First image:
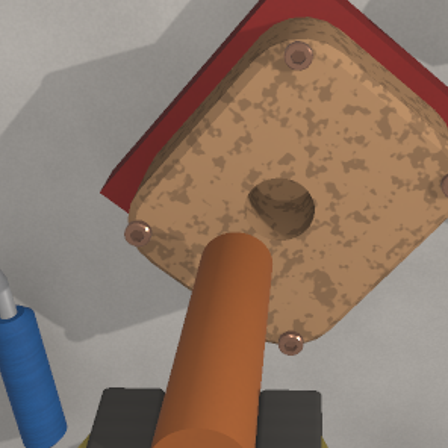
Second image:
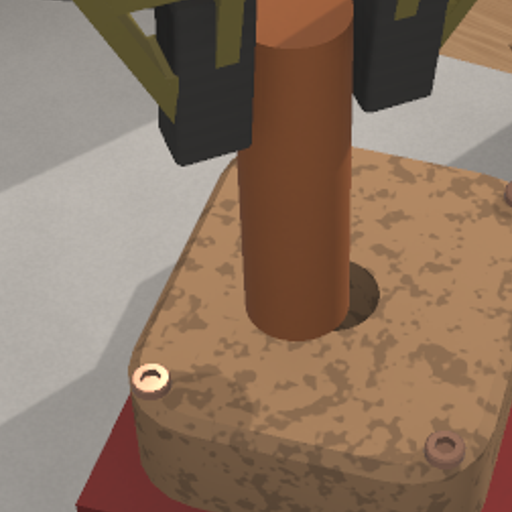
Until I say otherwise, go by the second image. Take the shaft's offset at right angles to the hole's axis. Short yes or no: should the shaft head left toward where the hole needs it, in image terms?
No

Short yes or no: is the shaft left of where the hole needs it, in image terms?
Yes

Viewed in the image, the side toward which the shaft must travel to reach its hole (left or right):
Right

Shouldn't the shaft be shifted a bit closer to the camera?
No

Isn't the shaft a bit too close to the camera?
Yes
